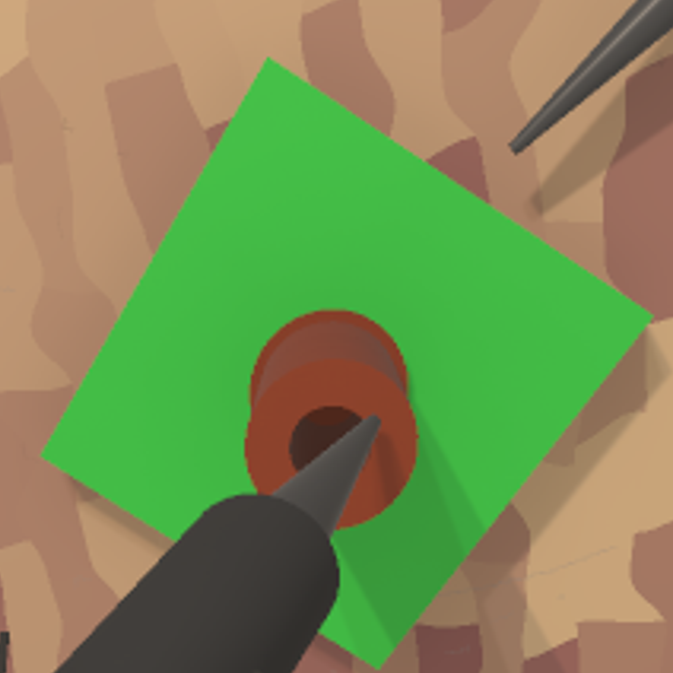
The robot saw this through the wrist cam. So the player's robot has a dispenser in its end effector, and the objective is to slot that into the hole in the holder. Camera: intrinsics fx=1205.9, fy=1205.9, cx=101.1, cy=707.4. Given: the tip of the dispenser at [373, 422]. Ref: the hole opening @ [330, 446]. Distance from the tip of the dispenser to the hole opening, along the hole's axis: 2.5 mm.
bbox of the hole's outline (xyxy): [289, 405, 371, 486]
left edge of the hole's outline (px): [289, 445]
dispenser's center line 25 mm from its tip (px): [326, 483]
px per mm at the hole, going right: 6.7
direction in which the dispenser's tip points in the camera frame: [0.42, -0.50, 0.76]
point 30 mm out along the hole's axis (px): [332, 493]
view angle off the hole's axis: 11.3 degrees
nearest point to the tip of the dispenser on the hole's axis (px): [330, 450]
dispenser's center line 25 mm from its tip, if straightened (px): [381, 457]

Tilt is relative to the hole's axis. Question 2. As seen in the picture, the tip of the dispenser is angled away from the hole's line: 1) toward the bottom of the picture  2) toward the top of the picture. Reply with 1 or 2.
2

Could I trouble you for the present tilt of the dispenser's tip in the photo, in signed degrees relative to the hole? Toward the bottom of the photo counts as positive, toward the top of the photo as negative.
-9.1°

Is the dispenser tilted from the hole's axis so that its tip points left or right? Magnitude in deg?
15.5 degrees right

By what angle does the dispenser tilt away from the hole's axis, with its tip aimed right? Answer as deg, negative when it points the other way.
15.5

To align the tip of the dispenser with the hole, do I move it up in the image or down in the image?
down

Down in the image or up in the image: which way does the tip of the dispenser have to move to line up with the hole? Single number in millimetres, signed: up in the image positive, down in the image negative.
-4.3

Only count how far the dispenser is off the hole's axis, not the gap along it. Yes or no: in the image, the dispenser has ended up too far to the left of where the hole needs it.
No

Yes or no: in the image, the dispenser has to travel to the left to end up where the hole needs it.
Yes
